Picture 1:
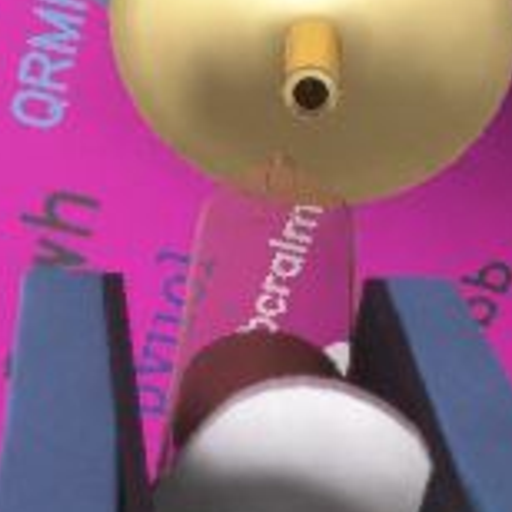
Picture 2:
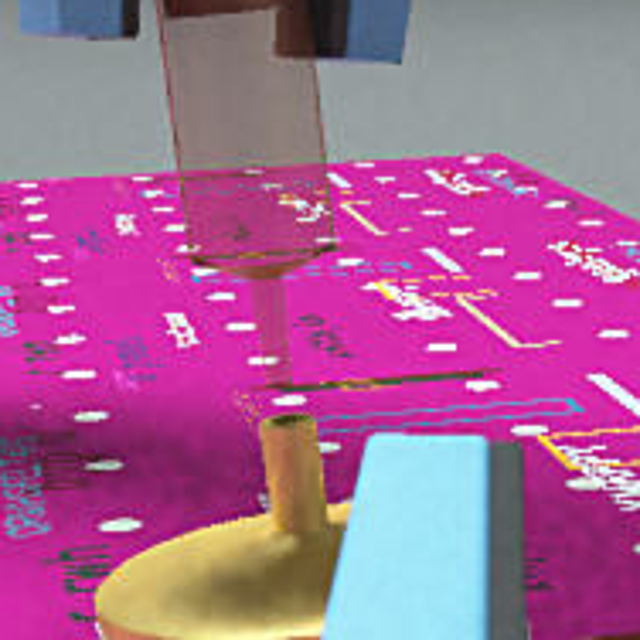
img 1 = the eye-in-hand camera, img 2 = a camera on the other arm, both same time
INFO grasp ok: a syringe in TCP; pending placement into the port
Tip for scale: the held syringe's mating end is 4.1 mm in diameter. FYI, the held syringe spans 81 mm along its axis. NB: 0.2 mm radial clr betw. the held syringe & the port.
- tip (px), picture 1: (281, 165)
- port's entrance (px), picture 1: (310, 93)
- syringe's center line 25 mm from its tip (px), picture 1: (273, 277)

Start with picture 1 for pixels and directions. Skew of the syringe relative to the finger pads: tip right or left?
right
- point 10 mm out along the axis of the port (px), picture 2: (276, 343)
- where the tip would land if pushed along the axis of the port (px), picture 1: (283, 141)

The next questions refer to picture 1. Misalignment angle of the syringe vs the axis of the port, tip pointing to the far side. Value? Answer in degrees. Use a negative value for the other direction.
-0.1

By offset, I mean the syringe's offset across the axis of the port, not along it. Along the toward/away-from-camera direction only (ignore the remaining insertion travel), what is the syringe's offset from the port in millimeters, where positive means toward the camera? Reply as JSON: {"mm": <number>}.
{"mm": -7}

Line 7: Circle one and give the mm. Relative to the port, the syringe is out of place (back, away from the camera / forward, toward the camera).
Back, away from the camera, 7 mm

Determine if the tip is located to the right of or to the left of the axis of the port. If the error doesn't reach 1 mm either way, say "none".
left

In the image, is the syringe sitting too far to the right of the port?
No
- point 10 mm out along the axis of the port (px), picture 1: (308, 130)
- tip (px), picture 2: (279, 385)
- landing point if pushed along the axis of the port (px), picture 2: (286, 432)
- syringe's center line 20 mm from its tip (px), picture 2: (260, 227)
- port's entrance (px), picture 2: (287, 419)
